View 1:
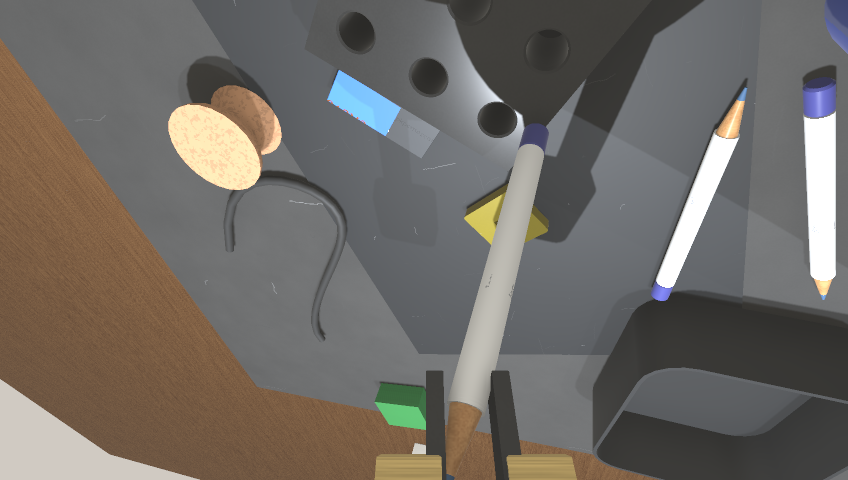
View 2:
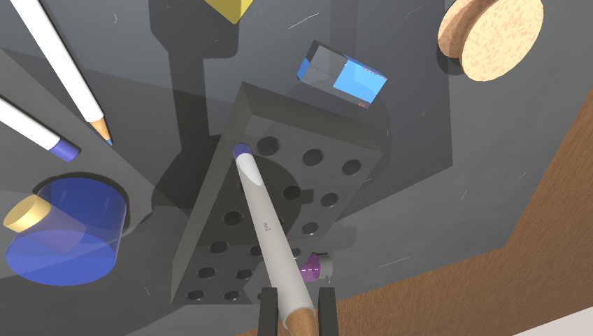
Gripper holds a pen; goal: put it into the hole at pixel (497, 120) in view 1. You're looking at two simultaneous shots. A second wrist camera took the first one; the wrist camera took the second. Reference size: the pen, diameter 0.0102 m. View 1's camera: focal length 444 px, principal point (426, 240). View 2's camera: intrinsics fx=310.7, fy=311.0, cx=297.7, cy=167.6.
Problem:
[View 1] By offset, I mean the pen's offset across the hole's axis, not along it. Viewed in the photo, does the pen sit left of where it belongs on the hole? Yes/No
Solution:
No

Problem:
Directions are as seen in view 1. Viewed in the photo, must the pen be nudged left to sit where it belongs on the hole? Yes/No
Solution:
Yes

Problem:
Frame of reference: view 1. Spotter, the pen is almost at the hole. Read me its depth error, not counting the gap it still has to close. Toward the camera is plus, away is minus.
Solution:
-0.8 mm

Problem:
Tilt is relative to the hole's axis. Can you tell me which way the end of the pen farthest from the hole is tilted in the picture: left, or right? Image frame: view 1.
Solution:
Left

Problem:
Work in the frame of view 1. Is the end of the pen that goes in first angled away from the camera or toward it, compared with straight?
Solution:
toward

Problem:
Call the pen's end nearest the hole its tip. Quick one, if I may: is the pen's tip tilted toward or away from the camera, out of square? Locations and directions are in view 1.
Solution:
Toward

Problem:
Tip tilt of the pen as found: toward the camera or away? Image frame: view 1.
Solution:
As found, the tip is tilted 10° toward the camera.
